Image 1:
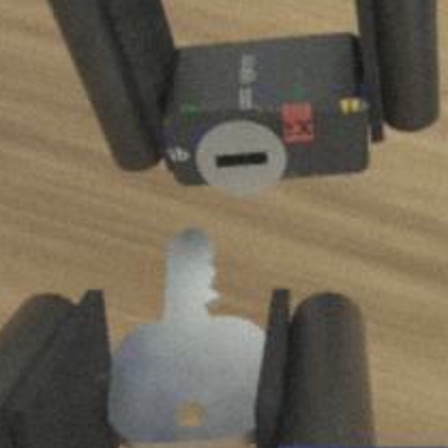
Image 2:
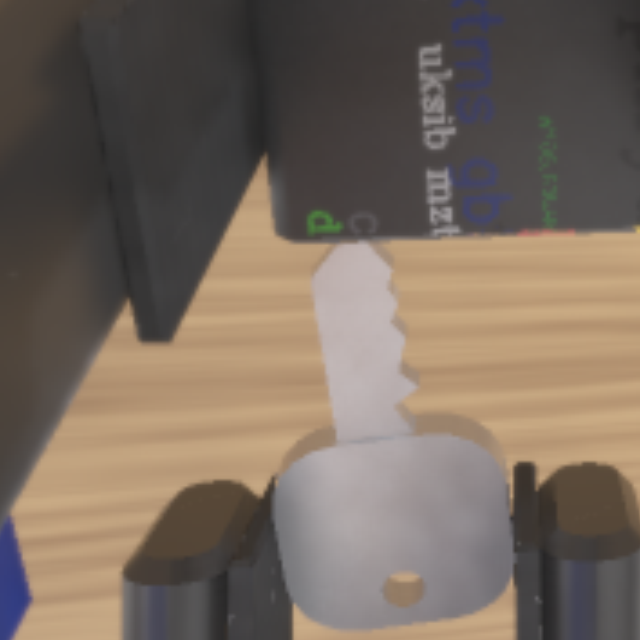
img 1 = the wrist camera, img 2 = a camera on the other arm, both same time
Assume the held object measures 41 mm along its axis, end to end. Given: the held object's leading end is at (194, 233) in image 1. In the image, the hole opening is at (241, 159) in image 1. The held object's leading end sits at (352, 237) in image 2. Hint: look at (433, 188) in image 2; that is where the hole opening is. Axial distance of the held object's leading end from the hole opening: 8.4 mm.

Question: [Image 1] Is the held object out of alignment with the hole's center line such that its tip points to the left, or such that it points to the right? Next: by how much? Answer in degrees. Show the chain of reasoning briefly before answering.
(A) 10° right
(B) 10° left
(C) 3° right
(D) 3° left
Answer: Tip at (194, 233)
30 mm back along its center line: (192, 382)
If it were straight, that would be at (179, 383)
The difference has a component of 12.3 px to the right
At about 7.71 px/mm, that's 12.3 / 7.71 = 1.6 mm
Its rear end leans asin(1.6 / 30) = 3° that way, so its tip points to the left
Answer: D
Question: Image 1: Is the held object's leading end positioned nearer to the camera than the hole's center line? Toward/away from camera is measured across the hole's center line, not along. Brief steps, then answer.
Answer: Image 1: tip at (194, 233), hole at (241, 159)
Image 2: tip at (352, 237), hole at (433, 188)
Let g be the gap along the axis, d the offset away from image 1's camera, and s the offset to the right in image 1
s ≈ -6.4 mm
In image 1 it looks 11.5 mm out along the axis: 0.58 g + 0.81 d + 0.03 s = 11.5
In image 2 it looks 3.3 mm out along the axis: 0.87 g - 0.5 d - 0.03 s = 3.3
Solving: g = 8.4 mm, d = 8.4 mm
Answer: No
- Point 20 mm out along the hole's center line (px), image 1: (237, 245)
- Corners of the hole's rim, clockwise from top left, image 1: (214, 155), (266, 151), (268, 163), (216, 167)
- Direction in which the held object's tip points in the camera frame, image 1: [-0.06, -0.74, 0.67]
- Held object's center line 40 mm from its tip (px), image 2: (409, 607)
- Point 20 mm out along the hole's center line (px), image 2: (447, 401)
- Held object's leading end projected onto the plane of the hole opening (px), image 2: (344, 149)
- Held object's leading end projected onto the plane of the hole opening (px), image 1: (197, 199)
